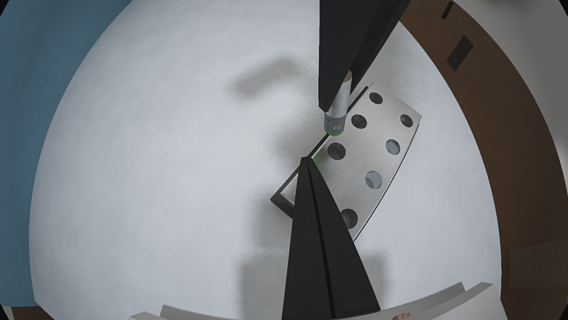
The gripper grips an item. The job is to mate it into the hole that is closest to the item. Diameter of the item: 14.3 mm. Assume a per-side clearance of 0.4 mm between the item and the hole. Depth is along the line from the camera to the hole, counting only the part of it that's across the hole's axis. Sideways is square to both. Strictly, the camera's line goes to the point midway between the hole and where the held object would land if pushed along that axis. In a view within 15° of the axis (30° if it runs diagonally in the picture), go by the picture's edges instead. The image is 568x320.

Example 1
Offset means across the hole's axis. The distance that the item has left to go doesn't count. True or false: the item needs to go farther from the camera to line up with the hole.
False
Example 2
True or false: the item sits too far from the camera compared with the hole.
True
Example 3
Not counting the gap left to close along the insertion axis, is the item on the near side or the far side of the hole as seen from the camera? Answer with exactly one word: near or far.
far
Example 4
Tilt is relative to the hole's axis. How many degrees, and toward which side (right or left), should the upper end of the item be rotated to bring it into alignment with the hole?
9° to the right
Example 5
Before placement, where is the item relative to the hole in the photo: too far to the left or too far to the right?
It's too far to the left.
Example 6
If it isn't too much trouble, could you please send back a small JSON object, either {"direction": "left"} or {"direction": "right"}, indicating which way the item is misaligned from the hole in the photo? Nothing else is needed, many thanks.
{"direction": "left"}
